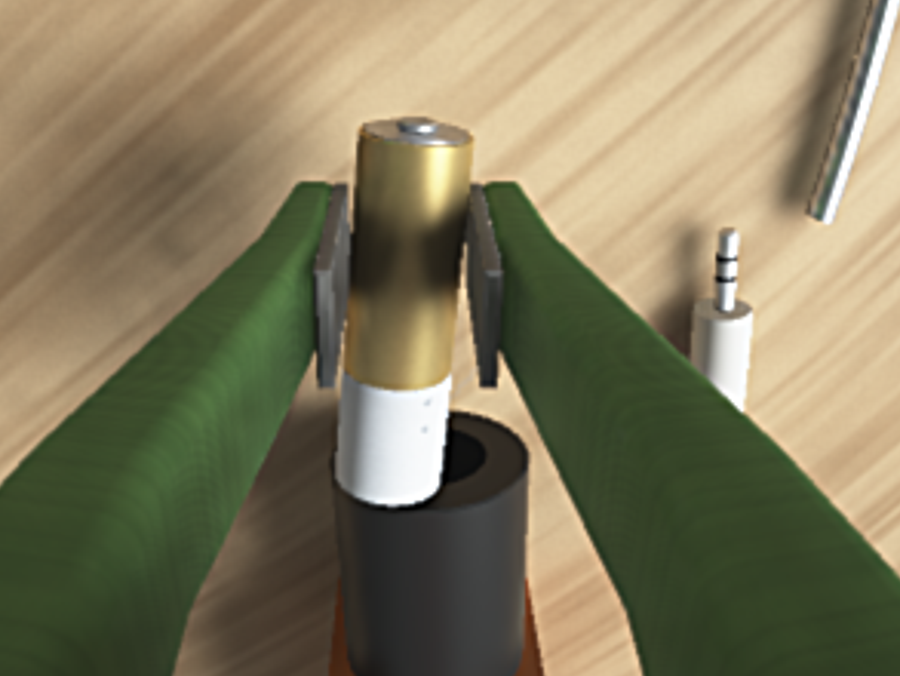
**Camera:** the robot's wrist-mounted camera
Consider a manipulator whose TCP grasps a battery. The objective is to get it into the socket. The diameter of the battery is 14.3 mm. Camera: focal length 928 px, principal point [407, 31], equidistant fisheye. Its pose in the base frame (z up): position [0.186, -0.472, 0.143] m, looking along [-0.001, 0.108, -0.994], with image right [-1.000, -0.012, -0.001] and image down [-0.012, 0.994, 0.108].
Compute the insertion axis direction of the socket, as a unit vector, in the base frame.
[-0.04, 1.00, 0.00]
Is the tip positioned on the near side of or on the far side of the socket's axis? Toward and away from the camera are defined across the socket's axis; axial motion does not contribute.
near side
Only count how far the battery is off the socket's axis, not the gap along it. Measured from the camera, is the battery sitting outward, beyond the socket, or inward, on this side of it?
Inward
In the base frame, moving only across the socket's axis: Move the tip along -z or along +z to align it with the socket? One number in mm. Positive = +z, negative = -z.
-9.7
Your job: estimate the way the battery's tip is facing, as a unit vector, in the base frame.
[0.07, 1.00, -0.01]
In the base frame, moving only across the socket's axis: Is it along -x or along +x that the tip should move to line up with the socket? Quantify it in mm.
6.0 mm -x
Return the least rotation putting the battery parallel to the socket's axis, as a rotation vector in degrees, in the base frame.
[0, 0, 6]
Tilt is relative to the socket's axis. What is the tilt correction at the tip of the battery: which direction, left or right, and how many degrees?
Right, 6°
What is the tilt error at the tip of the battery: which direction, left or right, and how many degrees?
Left, 6°
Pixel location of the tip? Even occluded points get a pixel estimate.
[387, 477]
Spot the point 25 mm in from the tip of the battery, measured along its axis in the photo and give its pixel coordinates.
[401, 318]
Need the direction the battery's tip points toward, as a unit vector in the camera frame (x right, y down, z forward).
[-0.08, 0.99, 0.11]
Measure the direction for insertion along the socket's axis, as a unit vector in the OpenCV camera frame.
[0.03, 0.99, 0.11]
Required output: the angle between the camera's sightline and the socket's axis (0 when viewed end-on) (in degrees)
58
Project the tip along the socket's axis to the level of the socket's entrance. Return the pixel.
[388, 492]
